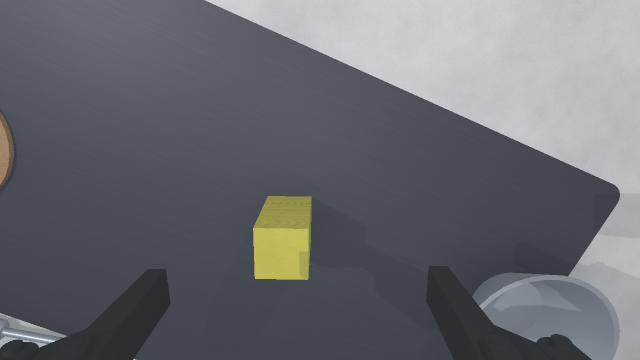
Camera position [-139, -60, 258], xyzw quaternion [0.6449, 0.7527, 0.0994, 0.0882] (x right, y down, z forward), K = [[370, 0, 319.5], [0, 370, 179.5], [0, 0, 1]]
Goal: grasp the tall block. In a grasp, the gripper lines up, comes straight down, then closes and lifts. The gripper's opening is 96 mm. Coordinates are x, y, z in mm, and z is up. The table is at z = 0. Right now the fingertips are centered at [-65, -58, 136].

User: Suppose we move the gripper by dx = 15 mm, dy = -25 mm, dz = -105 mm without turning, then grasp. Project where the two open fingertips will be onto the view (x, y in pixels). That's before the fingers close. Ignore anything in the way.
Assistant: [192, 214] and [339, 212]

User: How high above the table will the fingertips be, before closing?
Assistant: 30 mm

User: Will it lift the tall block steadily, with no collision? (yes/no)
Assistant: yes

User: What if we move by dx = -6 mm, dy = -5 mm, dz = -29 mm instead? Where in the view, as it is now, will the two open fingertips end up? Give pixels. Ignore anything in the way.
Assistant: [184, 239] and [402, 236]

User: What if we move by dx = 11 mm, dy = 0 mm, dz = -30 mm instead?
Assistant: [193, 272] and [403, 270]

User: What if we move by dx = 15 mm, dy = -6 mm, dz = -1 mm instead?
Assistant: [151, 317] and [401, 315]

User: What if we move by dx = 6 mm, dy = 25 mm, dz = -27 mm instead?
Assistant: [246, 275] and [461, 272]

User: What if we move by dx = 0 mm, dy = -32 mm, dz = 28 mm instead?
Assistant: [24, 322] and [348, 319]

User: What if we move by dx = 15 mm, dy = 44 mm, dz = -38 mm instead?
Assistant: [289, 283] and [487, 281]

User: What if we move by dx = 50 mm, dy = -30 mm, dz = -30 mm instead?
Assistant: [126, 336] and [326, 334]
